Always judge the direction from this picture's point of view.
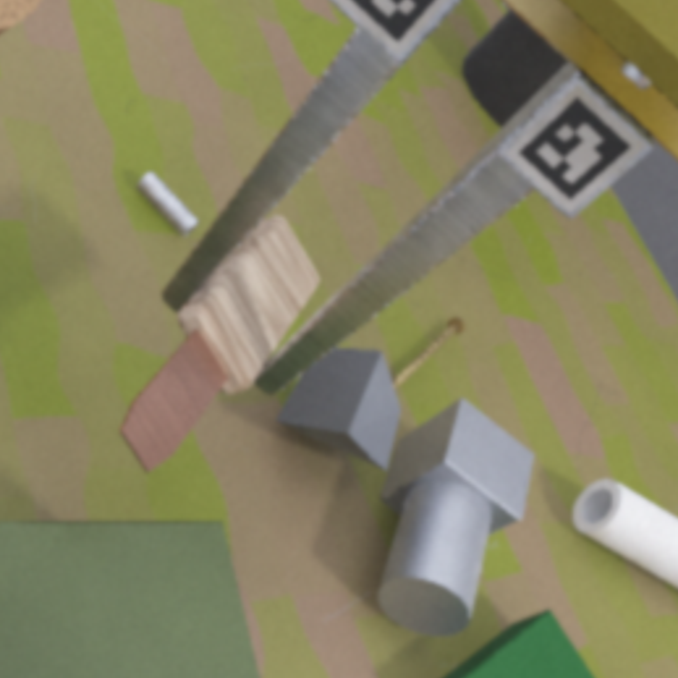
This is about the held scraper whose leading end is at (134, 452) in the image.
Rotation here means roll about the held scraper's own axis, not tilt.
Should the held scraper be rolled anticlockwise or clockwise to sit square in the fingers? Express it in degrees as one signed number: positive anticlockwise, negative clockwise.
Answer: 19
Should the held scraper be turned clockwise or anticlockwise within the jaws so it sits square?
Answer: anticlockwise
